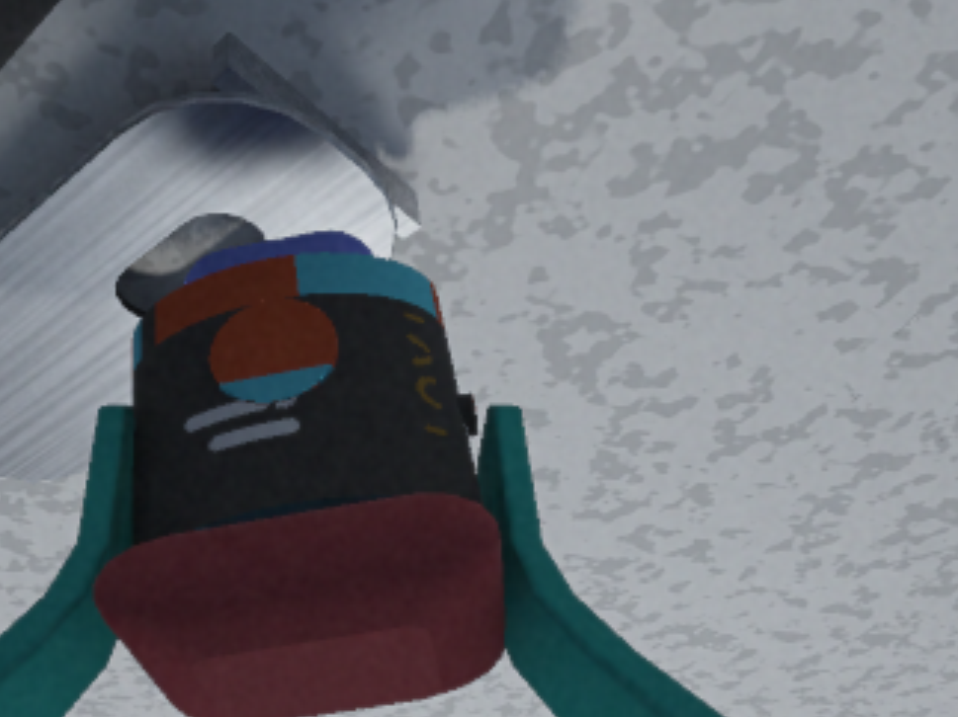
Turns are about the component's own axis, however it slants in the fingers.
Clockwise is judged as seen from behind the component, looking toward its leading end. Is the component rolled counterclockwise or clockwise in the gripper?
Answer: Counterclockwise
